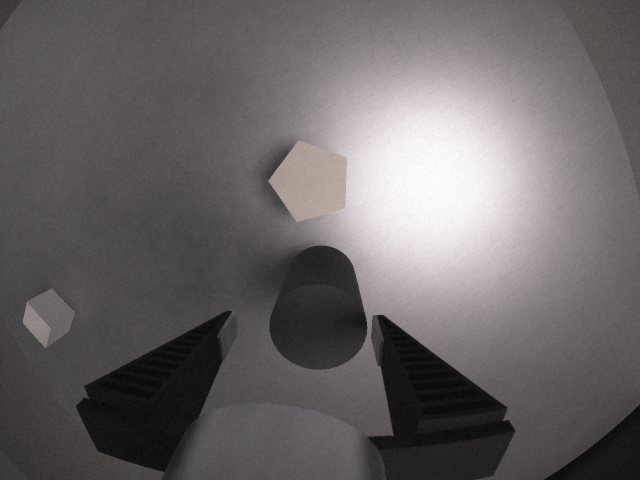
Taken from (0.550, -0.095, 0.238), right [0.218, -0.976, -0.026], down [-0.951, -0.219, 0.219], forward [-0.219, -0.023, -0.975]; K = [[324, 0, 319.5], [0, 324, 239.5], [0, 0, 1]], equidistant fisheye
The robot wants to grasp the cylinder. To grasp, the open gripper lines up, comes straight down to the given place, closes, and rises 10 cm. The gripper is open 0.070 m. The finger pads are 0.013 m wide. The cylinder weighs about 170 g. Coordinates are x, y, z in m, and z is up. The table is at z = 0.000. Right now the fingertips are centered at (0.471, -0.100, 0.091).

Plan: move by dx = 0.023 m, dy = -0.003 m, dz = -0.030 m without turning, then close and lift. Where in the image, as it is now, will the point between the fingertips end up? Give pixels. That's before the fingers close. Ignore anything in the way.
(319, 268)

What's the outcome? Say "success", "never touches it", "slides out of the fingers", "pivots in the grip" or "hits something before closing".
slides out of the fingers

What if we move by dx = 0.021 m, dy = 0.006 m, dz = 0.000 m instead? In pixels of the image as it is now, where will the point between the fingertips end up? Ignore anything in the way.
(299, 286)

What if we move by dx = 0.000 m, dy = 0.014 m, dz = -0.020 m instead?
(281, 304)

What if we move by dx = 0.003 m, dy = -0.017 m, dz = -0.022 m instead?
(336, 309)

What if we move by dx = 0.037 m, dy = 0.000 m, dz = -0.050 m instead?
(321, 237)

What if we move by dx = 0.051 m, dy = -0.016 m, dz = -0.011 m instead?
(357, 233)

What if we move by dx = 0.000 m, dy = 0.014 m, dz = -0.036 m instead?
(285, 293)

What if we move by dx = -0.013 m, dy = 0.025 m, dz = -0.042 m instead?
(266, 304)

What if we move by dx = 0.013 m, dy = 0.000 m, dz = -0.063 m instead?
(314, 266)
